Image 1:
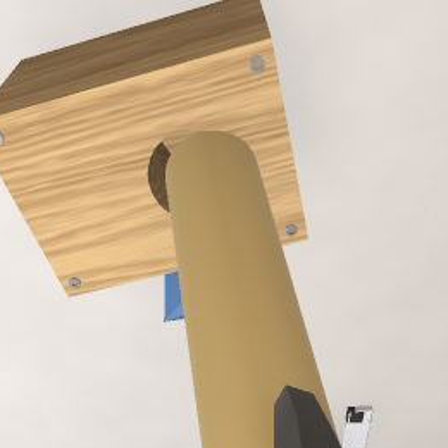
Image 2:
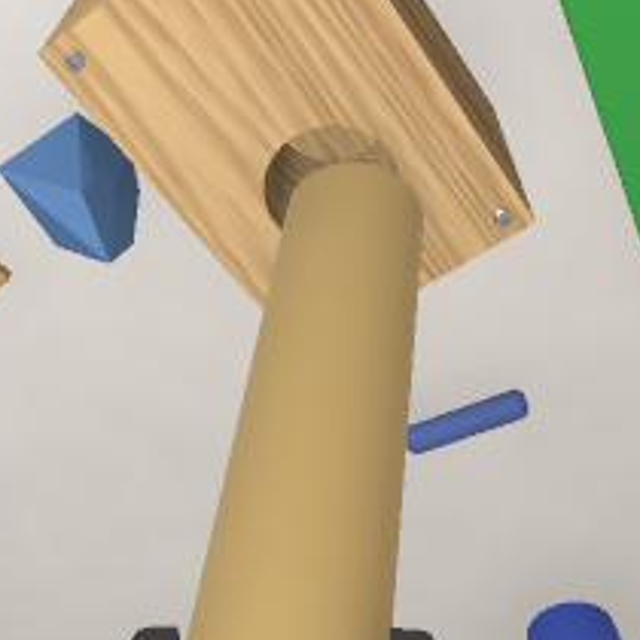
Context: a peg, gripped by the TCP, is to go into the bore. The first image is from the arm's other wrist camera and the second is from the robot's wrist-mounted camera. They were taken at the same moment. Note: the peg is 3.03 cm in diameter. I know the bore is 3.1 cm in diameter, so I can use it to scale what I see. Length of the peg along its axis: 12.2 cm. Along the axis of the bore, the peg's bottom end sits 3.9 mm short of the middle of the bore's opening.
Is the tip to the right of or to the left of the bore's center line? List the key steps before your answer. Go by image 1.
Tip at (211, 173), bore at (194, 178)
Gap along the axis ≈ 3.9 mm
Pushed straight in, it lands at (211, 168)
Its miss has a component of 16.9 px right
Scale that way ≈ 3.03 px/mm
Offset = 16.9 / 3.03 = 5.6 mm
Answer: Right
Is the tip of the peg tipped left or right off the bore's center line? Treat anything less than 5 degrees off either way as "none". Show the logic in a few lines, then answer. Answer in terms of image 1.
Tip at (211, 173)
50 mm back along its center line: (234, 278)
If it were straight, that would be at (212, 253)
The difference has a component of 22.7 px right
At about 3.7 px/mm, that's 22.7 / 3.7 = 6.1 mm
Its tail end leans asin(6.1 / 50) = 7° that way, so its tip points left
Answer: Left
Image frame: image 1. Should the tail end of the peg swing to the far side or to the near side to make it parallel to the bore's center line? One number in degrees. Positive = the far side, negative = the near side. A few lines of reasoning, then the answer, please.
If it were straight, the peg would be seen about 23° from end-on
It's seen about 33° from end-on
Its tail end leans 33 - 23 = 10° to the far side, so its tip points to the near side
Answer: -10
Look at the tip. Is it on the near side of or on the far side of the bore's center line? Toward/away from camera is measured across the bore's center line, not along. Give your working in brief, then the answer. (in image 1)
Image 1: tip at (211, 173), bore at (194, 178)
Image 2: tip at (355, 215), bore at (332, 190)
Let g be the gap along the axis, d the offset away from image 1's camera, and s the offset to the right in image 1
s ≈ 5.6 mm
In image 1 it looks -2.0 mm out along the axis: 0.4 g + 0.92 d - 0.03 s = -2.0
In image 2 it looks 5.0 mm across the axis (right is positive): -0.96 d + 0.27 s = 5.0
Solving: g = 3.8 mm, d = -3.6 mm
Answer: Near side
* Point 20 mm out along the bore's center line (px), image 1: (193, 206)
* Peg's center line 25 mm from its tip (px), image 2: (344, 289)
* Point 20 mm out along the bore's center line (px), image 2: (333, 233)
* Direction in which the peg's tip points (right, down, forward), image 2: [0.13, -0.69, 0.71]
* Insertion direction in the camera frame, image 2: [0.01, -0.57, 0.82]
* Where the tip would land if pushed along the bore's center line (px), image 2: (355, 207)
